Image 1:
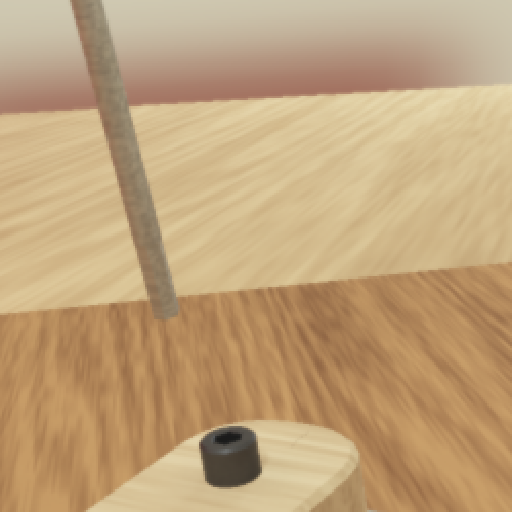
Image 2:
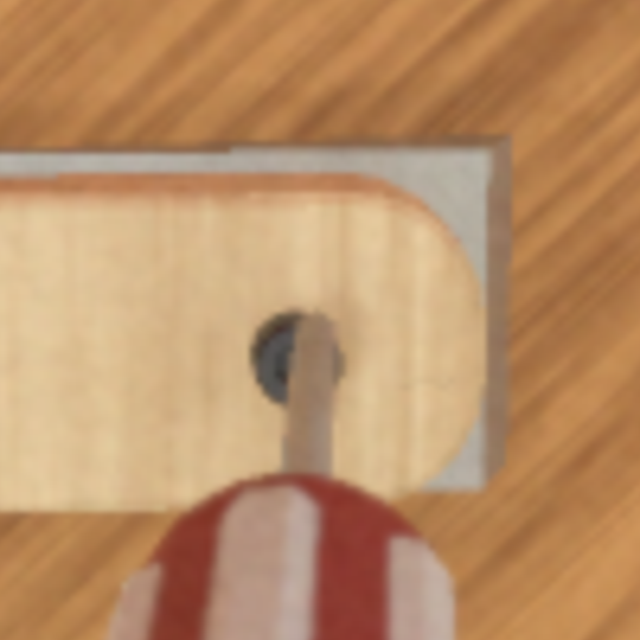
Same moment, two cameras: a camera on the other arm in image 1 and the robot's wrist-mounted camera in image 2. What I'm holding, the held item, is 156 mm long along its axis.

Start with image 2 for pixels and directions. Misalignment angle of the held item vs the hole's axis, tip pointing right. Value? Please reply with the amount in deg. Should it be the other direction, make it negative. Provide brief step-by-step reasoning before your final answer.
Tip at (316, 331)
50 mm back along its center line: (303, 494)
If it were straight, that would be at (390, 481)
The difference has a component of 85.8 px left
At about 15.43 px/mm, that's 85.8 / 15.43 = 5.6 mm
Its rear end leans asin(5.6 / 50) = 6° that way, so its tip points right
So: 6
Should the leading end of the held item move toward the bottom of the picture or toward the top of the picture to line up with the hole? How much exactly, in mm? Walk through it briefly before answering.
Tip at (316, 331), hole at (299, 366)
Gap along the axis ≈ 15.8 mm
Pushed straight in, it lands at (298, 294)
Its miss has a component of 72.5 px toward the top of the picture
Scale that way ≈ 12.11 px/mm
Offset = 72.5 / 12.11 = 6.0 mm
So: Down, 6.0 mm
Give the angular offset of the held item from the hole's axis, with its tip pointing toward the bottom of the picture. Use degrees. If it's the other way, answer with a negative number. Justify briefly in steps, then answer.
Tip at (316, 331)
50 mm back along its center line: (303, 494)
If it were straight, that would be at (390, 481)
The difference has a component of 12.9 px toward the bottom of the picture
At about 15.1 px/mm, that's 12.9 / 15.1 = 0.9 mm
Its rear end leans asin(0.9 / 50) = 1° that way, so its tip points toward the top of the picture
So: -1
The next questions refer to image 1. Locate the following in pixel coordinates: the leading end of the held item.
(167, 315)
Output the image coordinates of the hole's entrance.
(227, 437)
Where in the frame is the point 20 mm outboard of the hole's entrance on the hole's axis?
(200, 285)
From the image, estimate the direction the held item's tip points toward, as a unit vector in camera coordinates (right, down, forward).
[0.20, 0.88, 0.43]
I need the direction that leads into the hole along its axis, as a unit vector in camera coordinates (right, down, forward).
[0.15, 0.93, 0.34]
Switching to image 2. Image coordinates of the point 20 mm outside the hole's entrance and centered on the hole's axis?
(322, 419)
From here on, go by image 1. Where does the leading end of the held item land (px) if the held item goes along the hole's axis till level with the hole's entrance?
(188, 431)
